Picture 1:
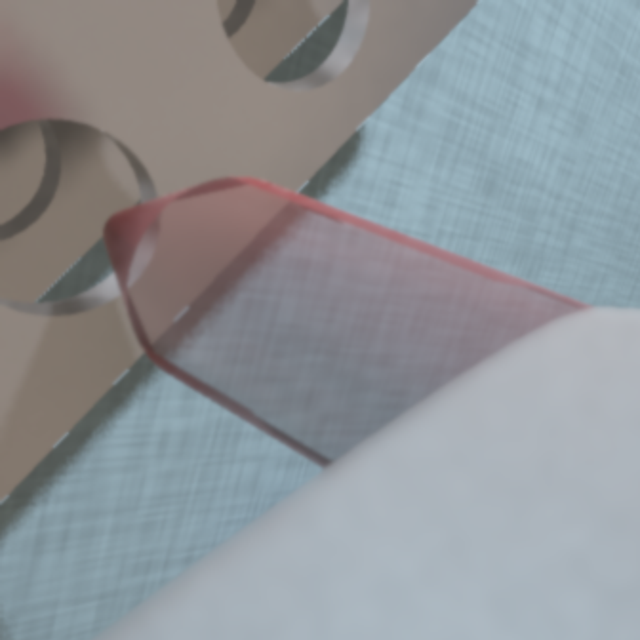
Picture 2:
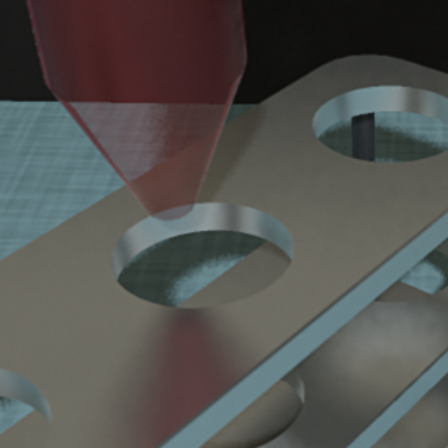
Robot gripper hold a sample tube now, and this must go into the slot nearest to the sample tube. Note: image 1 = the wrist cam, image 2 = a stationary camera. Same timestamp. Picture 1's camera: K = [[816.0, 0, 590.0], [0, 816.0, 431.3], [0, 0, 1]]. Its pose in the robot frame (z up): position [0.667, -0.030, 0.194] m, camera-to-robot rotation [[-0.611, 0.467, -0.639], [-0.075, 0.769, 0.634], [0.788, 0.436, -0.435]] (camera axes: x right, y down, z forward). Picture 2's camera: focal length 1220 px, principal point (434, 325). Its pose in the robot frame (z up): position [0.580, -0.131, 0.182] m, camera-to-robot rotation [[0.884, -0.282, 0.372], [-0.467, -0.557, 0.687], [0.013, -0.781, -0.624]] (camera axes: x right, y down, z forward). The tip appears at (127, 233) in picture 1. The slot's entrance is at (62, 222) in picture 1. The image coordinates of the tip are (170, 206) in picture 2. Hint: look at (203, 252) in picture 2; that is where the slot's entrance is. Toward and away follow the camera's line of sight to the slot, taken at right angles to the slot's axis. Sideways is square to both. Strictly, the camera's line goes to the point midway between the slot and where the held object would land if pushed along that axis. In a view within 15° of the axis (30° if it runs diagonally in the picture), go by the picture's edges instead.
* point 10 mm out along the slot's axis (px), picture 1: (98, 245)
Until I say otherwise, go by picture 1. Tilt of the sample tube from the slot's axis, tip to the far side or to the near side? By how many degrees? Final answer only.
1.3° to the far side
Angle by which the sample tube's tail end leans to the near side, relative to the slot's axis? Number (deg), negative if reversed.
1.3
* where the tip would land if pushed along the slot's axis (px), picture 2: (178, 260)
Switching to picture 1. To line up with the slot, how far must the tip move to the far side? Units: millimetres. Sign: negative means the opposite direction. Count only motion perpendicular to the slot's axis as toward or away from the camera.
-2
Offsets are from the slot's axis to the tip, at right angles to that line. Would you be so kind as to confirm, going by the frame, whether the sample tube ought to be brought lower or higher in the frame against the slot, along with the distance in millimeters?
Lower, 4 mm
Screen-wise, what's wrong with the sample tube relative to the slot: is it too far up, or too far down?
It's too far up on the screen.
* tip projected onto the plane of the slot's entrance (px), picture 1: (90, 211)
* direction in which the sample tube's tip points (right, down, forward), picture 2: [-0.01, 0.74, 0.67]
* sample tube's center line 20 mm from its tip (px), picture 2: (151, 94)
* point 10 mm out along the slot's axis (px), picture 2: (196, 200)
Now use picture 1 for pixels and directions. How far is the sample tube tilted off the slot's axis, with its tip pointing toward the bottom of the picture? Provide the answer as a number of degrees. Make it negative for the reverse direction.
3.2
